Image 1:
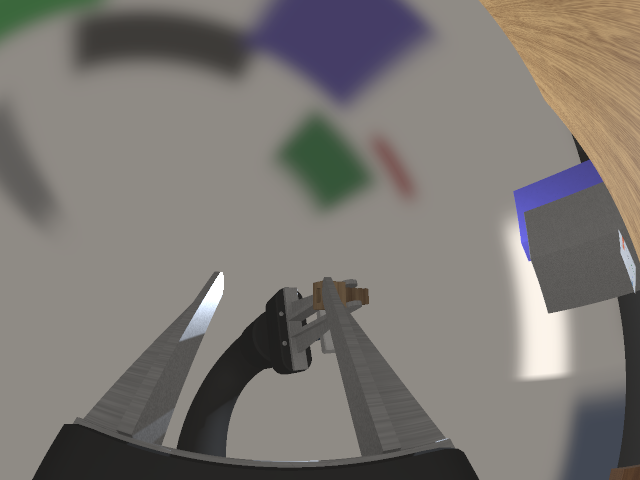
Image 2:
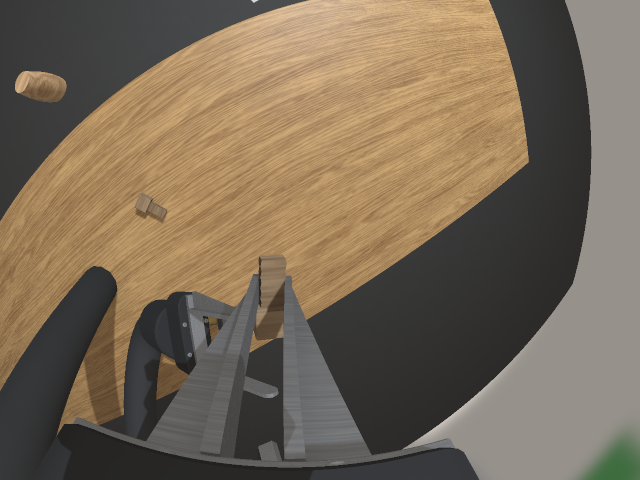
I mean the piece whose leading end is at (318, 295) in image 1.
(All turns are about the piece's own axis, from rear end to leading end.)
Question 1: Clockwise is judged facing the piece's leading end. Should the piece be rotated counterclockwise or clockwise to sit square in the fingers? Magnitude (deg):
15 degrees counterclockwise
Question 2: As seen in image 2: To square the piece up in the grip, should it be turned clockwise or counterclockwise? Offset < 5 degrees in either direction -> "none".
clockwise
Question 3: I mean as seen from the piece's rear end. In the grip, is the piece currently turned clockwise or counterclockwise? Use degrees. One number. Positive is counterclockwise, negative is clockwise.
15
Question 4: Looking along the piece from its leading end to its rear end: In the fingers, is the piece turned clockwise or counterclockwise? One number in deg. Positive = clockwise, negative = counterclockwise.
15
